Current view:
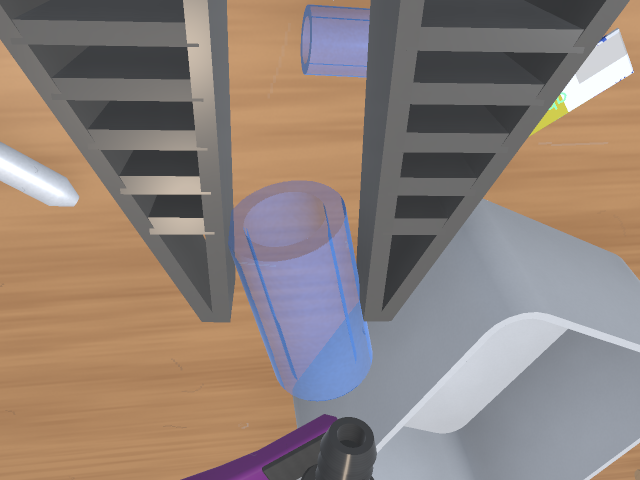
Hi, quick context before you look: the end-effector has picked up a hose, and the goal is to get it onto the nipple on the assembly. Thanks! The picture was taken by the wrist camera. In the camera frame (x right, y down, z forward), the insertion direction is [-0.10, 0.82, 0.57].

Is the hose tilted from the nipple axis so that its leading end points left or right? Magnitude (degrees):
14° right
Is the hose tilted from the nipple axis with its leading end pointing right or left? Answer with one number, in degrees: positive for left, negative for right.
-14
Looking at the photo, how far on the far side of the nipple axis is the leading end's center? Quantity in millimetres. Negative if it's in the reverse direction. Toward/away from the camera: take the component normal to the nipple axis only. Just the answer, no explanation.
-1.8
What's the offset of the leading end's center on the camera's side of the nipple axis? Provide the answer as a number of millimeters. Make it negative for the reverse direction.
1.8
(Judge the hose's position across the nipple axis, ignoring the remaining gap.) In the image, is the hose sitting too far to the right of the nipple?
No
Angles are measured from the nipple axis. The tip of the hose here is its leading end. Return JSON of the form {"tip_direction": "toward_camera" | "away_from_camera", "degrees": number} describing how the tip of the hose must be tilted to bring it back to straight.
{"tip_direction": "toward_camera", "degrees": 10}
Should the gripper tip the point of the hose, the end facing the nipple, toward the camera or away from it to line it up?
Toward the camera
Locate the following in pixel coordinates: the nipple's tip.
(351, 435)
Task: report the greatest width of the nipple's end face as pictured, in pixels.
46
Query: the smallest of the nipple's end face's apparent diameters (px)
37
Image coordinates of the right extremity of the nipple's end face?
(373, 440)
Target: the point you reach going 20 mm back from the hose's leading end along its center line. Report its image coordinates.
(300, 276)
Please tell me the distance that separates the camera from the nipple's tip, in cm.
12.1 cm
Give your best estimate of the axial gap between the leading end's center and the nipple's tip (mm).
20.0
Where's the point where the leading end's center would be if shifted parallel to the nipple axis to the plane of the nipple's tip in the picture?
(311, 435)
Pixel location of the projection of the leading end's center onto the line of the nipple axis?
(367, 360)
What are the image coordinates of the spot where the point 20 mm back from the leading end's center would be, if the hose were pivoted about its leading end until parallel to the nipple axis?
(337, 264)
